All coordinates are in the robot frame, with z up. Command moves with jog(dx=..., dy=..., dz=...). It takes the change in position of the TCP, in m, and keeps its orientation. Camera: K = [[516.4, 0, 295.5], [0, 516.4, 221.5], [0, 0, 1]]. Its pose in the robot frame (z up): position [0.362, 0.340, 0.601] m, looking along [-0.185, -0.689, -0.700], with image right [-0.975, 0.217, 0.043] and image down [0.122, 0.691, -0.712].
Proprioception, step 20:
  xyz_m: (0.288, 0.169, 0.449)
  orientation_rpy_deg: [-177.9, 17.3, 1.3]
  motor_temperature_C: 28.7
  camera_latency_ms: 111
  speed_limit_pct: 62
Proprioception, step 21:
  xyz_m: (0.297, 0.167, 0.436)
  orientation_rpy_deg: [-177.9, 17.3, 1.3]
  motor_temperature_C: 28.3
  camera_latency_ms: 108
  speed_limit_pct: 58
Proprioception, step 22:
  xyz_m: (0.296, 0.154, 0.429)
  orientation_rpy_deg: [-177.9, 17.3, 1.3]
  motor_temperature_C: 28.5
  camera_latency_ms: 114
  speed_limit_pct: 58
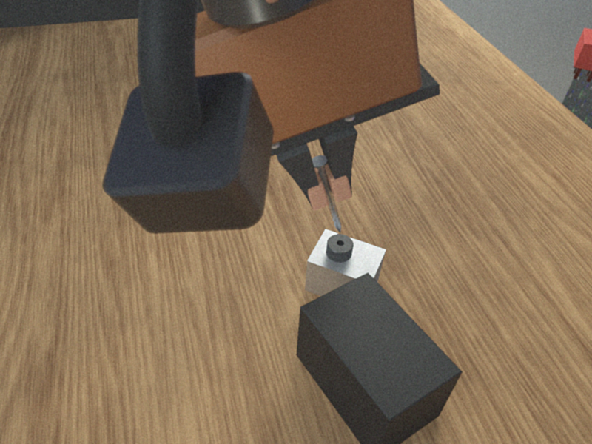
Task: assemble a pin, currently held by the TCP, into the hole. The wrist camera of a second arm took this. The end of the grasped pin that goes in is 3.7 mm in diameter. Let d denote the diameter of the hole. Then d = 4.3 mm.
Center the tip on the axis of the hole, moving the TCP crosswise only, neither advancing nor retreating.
jog(dx=0.000, dy=0.002, dz=0.000)
